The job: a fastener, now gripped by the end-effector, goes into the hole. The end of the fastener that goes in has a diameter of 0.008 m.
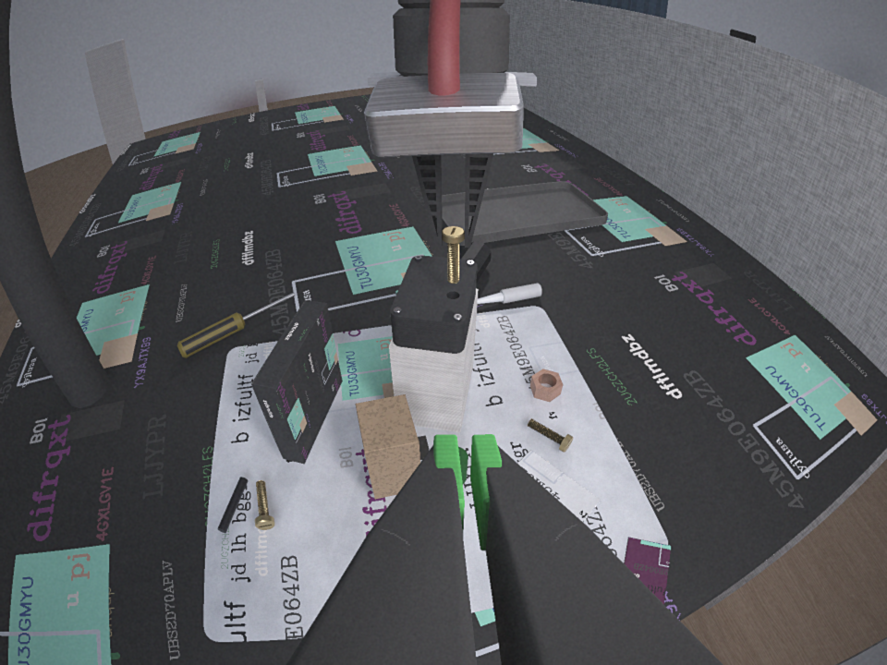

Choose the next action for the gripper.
It's lined up and straight, so guide it straight in.
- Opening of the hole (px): [453, 295]
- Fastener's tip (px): [453, 280]
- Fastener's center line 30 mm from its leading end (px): [453, 243]
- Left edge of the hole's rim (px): [446, 295]
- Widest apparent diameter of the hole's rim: 13 px
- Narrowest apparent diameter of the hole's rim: 8 px
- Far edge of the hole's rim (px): [453, 291]
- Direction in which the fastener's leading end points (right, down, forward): [0.02, 0.78, 0.63]
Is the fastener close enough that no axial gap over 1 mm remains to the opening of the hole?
No
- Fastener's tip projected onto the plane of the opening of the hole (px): [453, 295]
